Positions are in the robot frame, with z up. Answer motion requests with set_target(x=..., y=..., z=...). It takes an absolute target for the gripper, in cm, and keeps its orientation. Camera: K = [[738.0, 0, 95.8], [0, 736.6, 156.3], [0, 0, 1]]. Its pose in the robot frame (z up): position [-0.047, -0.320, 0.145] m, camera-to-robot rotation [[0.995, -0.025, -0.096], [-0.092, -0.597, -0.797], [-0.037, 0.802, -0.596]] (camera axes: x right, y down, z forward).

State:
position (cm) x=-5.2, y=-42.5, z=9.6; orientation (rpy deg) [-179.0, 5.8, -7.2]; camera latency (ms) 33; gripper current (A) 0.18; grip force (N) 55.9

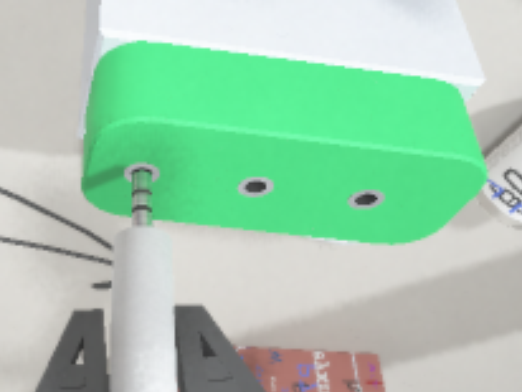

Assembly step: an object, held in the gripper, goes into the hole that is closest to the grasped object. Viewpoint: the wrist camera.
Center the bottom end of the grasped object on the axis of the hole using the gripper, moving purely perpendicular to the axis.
set_target(x=-5.2, y=-42.9, z=9.6)
